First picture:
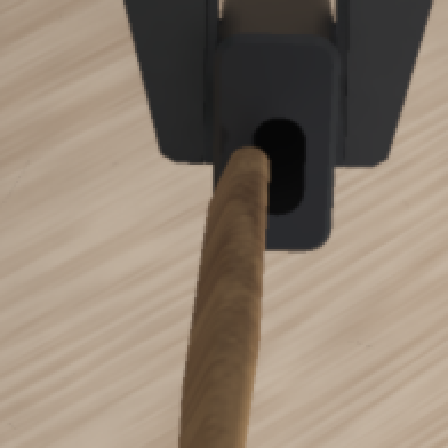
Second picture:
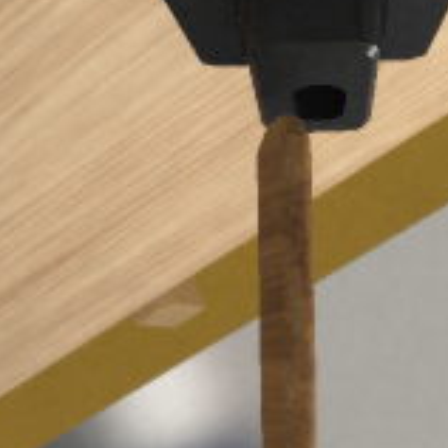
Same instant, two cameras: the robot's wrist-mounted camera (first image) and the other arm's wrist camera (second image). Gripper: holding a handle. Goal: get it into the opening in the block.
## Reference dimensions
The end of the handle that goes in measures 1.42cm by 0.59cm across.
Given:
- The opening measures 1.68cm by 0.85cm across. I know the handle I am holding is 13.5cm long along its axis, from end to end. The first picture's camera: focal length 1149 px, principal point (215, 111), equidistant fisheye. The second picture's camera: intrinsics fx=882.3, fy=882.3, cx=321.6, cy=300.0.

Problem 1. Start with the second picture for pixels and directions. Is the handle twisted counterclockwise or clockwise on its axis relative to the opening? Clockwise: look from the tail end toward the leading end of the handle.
Clockwise

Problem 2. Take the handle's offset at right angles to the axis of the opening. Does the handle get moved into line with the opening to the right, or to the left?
right

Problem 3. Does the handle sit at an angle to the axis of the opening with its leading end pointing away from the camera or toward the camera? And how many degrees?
Toward, 2°

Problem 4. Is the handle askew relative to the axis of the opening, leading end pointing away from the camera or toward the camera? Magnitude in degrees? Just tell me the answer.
Toward, 2°
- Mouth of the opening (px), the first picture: (278, 167)
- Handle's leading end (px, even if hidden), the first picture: (239, 174)
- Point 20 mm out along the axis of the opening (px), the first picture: (278, 227)
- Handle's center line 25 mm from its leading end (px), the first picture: (230, 260)
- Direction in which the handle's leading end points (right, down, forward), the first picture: [0.06, -0.41, 0.91]
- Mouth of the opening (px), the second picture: (319, 104)
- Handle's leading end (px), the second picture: (282, 122)
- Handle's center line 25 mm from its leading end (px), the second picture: (285, 275)
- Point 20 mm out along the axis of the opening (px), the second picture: (323, 224)
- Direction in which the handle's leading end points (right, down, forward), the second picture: [-0.02, -1.00, 0.09]
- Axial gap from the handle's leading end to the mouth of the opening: 2.8 mm
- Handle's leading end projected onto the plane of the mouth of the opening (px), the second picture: (282, 105)
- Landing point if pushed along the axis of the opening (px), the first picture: (239, 167)
